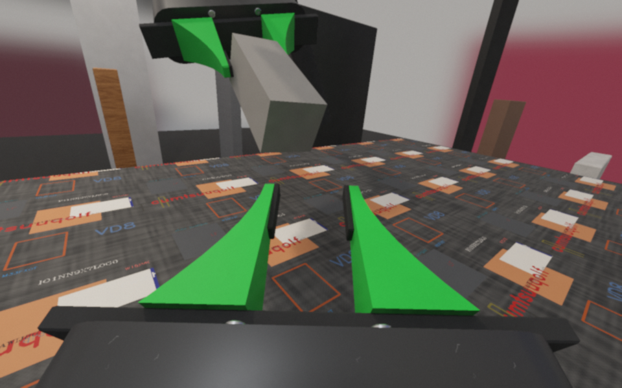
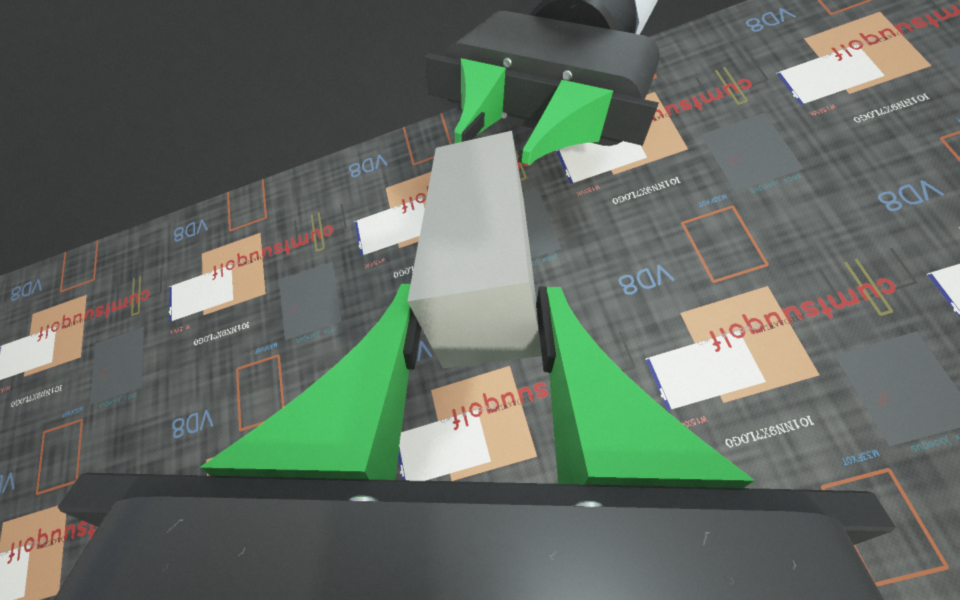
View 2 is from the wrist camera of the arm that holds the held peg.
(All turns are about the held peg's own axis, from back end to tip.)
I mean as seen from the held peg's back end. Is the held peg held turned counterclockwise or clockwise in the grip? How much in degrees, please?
Counterclockwise, 13.8°
